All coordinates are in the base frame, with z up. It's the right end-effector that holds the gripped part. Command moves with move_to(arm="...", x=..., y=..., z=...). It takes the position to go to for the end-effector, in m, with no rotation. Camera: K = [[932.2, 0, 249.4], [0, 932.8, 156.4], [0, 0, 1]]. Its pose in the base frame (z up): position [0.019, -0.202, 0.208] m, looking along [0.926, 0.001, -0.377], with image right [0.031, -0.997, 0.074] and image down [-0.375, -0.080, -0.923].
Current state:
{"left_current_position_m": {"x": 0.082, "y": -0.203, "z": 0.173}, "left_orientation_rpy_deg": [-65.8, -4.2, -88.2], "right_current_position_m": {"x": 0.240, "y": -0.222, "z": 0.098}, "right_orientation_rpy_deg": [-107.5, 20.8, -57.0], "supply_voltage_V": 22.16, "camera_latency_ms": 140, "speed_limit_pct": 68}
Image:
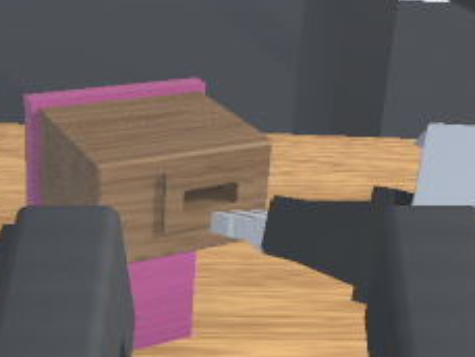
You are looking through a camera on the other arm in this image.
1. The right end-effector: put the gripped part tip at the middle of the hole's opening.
move_to(arm="right", x=0.250, y=-0.214, z=0.101)

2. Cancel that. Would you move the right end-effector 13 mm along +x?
move_to(arm="right", x=0.253, y=-0.222, z=0.098)
